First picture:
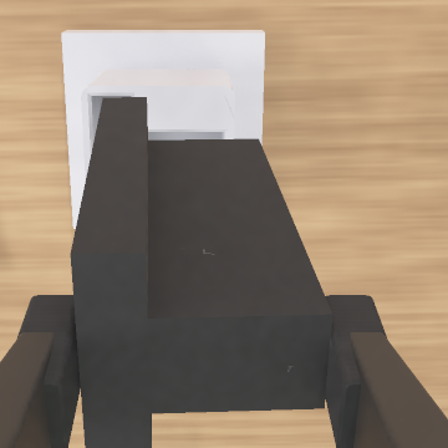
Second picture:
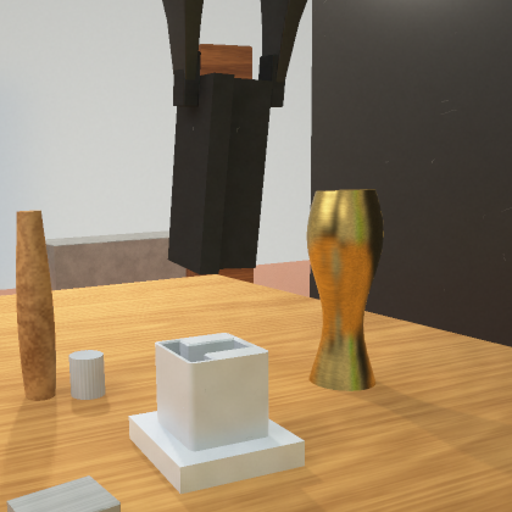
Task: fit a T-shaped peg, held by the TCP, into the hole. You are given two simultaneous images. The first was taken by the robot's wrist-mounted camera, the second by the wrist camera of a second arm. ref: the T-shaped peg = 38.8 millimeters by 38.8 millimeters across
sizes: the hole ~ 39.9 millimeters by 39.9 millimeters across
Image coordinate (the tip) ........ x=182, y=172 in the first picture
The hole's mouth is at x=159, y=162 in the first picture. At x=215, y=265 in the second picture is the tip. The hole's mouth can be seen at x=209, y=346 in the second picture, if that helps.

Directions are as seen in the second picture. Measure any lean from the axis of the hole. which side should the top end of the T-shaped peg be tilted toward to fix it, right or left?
left
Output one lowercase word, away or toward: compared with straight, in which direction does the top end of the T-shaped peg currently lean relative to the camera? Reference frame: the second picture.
toward
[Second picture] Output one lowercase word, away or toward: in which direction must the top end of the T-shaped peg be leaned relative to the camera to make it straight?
away
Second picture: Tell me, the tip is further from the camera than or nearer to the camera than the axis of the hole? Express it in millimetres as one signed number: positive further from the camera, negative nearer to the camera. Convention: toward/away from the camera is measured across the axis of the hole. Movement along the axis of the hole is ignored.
10
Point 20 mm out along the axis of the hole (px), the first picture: x=156, y=178
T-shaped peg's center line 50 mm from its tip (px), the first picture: x=191, y=250
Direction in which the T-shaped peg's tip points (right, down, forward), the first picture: [-0.05, -0.46, 0.88]
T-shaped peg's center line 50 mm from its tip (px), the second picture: x=222, y=171
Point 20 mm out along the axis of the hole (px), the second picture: x=208, y=310
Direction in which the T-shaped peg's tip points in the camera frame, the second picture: [-0.04, 0.97, 0.22]
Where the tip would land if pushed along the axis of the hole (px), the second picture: x=216, y=342
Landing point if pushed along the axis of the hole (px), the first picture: x=185, y=140
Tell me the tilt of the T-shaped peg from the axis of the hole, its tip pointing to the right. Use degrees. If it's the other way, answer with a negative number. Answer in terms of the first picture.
-3
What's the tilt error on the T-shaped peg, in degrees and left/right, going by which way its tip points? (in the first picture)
3° left
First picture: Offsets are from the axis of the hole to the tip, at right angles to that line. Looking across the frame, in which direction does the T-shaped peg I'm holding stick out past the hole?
To the right.
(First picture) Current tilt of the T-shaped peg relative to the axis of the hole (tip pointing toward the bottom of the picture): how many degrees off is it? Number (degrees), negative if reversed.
-5
